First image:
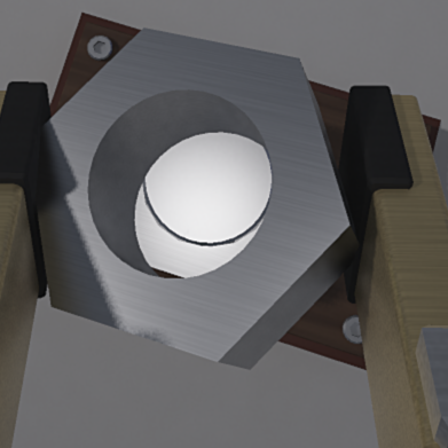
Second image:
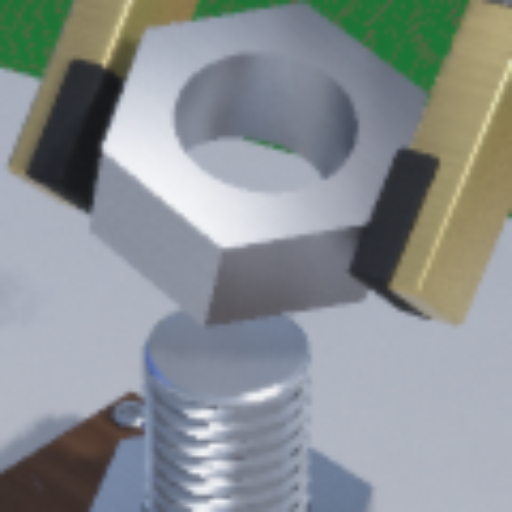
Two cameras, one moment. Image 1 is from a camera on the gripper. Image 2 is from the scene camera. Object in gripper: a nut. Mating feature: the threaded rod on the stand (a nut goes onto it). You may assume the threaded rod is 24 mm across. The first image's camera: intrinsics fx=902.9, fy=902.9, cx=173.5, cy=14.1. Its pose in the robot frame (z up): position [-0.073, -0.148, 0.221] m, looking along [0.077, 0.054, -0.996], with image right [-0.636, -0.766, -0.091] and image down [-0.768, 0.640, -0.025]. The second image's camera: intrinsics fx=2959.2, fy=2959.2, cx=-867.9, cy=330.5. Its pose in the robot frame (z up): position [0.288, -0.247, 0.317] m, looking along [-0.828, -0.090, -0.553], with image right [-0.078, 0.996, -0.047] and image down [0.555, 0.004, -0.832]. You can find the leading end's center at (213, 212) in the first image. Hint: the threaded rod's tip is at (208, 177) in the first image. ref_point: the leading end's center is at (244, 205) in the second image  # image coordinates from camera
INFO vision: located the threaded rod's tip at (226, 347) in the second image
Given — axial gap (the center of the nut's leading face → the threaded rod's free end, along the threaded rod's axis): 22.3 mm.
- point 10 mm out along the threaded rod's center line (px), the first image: (208, 174)
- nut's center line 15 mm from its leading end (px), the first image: (188, 189)
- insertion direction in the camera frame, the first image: [0.03, 0.22, 0.97]
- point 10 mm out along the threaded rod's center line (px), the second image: (226, 295)
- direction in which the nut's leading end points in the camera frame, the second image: [0.17, 0.54, 0.83]
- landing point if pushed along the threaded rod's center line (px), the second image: (243, 321)
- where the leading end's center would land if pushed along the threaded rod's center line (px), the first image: (211, 213)
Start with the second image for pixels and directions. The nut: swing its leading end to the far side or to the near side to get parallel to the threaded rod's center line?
near side
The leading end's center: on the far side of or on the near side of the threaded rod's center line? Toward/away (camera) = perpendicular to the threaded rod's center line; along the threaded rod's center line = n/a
far side
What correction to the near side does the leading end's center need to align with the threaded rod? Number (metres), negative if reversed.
+0.006
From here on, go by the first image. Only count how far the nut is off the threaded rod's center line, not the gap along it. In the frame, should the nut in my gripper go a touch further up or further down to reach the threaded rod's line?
up
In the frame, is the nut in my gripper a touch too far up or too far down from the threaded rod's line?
down
